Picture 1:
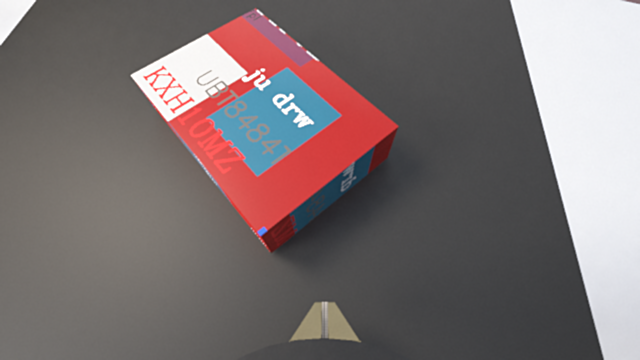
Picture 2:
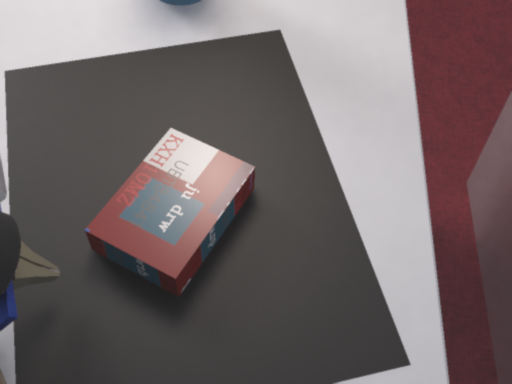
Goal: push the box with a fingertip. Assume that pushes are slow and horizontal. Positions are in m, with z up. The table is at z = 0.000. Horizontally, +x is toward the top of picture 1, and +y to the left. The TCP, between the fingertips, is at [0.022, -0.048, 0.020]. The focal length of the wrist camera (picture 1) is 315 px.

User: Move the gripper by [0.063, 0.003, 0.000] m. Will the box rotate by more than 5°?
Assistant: Yes

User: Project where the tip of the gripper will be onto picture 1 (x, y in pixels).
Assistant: [318, 158]

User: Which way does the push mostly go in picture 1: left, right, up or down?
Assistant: up

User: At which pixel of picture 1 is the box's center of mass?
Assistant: [262, 117]

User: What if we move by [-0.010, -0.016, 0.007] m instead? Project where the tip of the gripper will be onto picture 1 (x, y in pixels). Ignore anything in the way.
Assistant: [375, 342]
